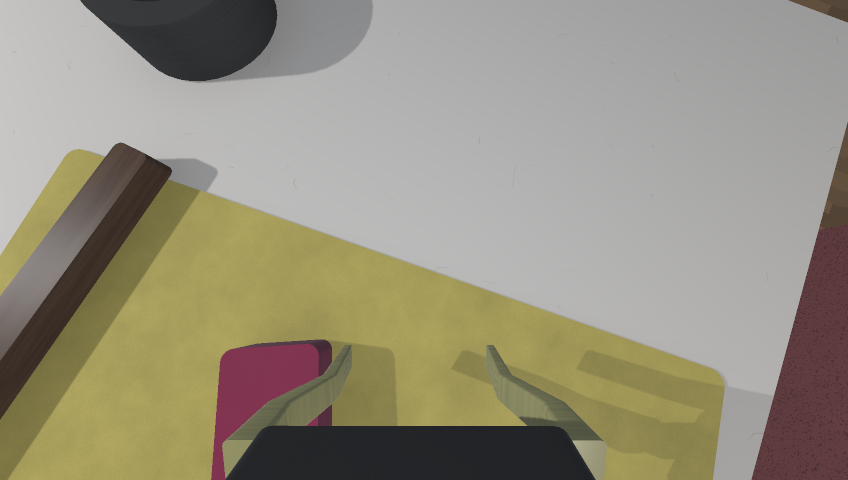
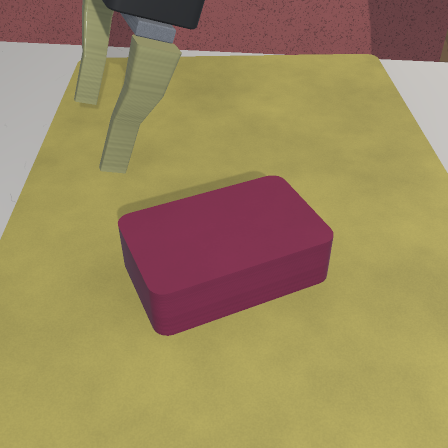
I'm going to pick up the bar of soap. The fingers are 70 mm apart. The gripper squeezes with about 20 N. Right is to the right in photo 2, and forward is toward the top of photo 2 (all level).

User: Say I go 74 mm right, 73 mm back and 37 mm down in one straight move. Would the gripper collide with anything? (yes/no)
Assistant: yes
